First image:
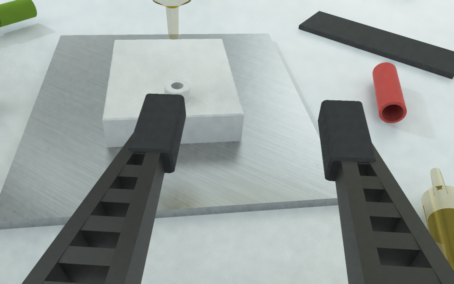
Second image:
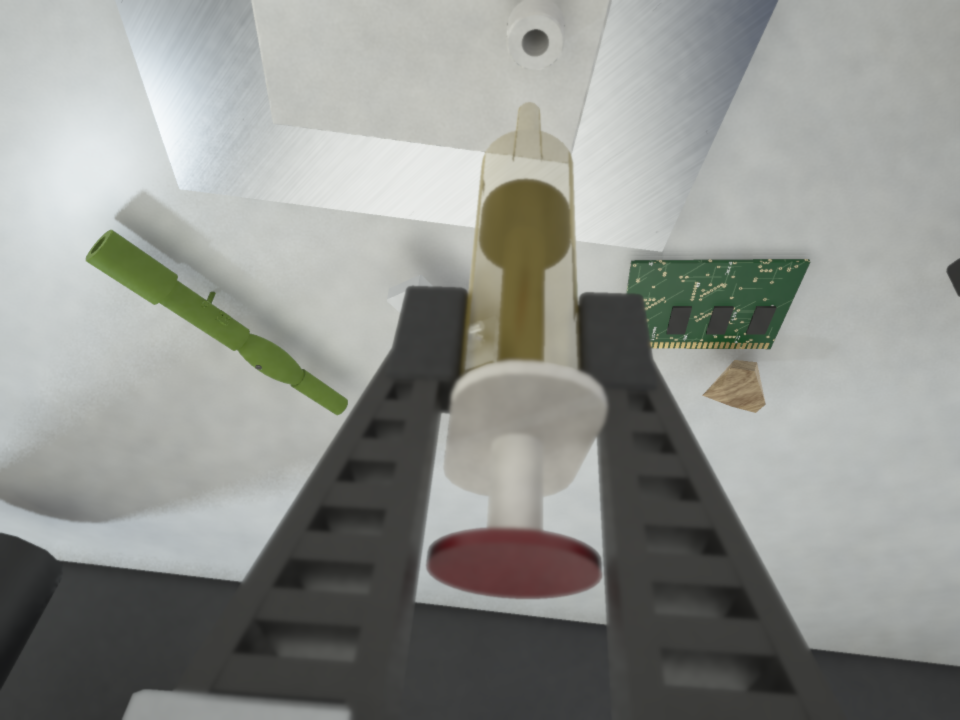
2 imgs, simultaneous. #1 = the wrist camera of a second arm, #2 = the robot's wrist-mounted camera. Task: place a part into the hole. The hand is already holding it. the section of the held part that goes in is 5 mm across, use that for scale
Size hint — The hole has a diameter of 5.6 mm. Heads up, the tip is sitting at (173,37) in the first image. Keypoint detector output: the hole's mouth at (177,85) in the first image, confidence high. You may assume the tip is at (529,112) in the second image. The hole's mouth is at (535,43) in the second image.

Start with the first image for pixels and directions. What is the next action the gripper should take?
Shift the part 1.0 mm right. Then push it straight in.
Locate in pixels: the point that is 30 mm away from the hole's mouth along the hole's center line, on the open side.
(175,21)
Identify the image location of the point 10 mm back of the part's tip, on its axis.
(172,13)
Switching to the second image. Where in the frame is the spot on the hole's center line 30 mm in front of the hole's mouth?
(531,130)
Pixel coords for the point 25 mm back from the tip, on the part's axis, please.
(525,204)
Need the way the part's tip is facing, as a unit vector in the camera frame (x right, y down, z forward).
[0.06, -0.81, 0.58]
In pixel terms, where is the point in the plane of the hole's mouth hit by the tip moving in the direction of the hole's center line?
(532,47)
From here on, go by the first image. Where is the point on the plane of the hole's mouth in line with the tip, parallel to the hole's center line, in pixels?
(174,85)
